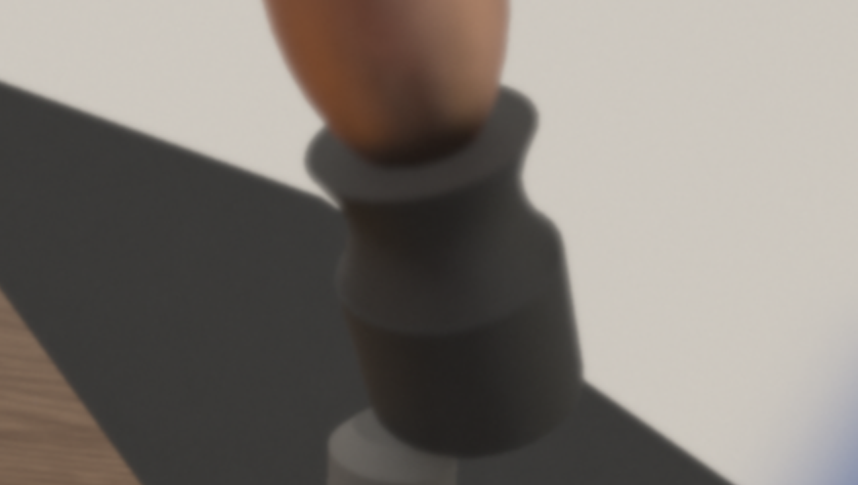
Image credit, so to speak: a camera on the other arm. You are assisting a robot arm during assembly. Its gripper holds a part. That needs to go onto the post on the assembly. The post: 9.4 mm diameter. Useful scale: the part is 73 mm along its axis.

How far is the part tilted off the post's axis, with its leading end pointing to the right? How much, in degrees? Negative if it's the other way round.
+13

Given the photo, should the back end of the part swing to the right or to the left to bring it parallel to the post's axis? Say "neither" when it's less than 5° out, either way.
right

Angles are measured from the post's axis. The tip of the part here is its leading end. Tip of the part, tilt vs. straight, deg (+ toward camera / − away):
-16°

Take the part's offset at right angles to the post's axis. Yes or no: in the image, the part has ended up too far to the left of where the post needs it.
No

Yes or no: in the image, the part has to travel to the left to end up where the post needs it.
Yes

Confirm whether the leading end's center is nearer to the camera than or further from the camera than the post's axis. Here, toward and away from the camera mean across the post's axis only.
further

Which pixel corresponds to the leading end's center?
(473, 381)

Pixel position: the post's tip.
(393, 426)

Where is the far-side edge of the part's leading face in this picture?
(468, 314)

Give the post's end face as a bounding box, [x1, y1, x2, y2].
[353, 406, 434, 447]

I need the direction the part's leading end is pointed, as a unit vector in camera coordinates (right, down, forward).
[0.28, 0.84, 0.46]

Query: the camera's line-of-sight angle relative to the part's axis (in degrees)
48

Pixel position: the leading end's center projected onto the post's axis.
(395, 391)

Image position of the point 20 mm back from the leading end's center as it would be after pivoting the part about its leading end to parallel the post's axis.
(492, 119)

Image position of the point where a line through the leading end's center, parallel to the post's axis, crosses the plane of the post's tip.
(471, 414)
